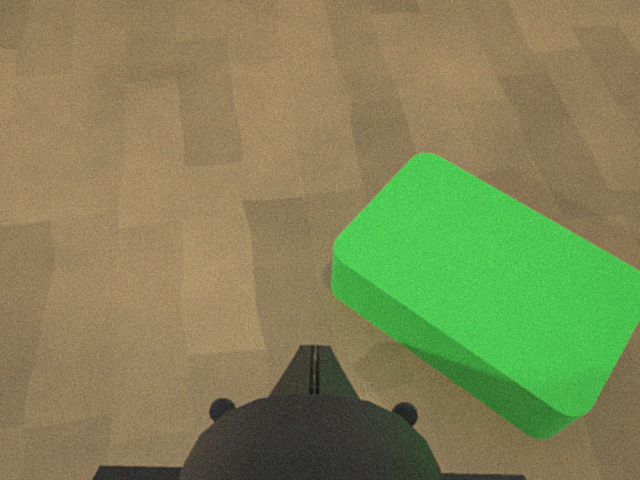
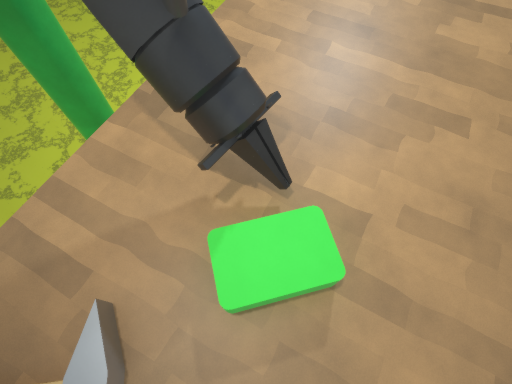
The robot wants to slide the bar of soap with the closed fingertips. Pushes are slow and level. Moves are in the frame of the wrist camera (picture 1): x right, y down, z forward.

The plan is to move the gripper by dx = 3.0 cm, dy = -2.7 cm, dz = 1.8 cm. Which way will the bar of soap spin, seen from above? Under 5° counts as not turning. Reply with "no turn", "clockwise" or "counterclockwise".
clockwise

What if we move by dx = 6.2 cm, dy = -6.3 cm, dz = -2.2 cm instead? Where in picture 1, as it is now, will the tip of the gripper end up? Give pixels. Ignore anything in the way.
[550, 133]
